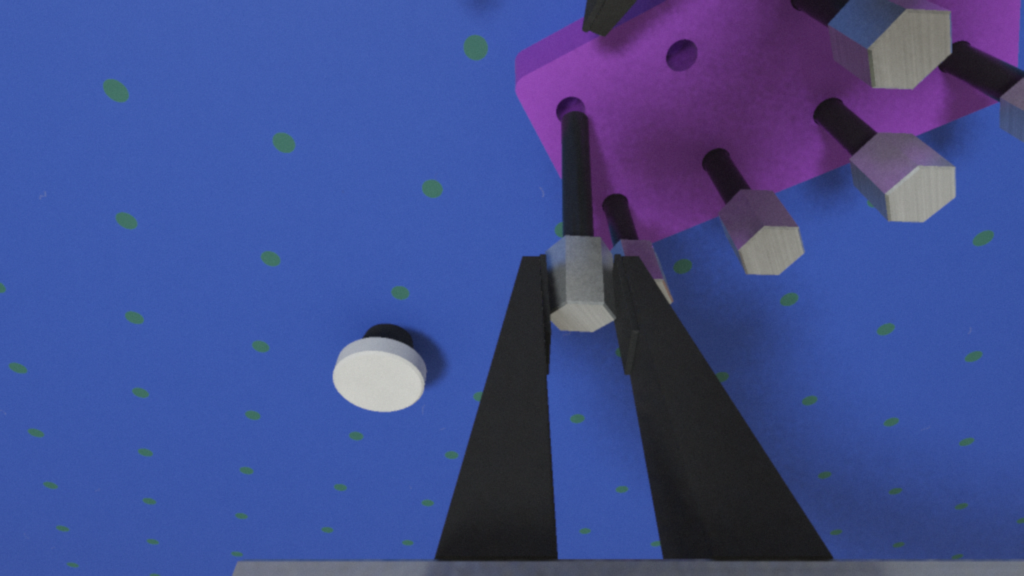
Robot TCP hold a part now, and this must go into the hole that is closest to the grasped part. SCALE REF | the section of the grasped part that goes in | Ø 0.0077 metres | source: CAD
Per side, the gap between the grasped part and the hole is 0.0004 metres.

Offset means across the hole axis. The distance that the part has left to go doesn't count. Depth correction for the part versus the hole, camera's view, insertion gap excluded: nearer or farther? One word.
nearer
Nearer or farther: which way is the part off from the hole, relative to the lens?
Farther
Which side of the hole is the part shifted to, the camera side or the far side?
The far side, 1 mm.
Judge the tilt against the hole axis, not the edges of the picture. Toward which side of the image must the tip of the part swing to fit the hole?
Left
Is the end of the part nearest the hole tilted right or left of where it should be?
right
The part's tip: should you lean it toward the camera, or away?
away
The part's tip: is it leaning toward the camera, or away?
toward
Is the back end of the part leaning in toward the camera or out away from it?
away
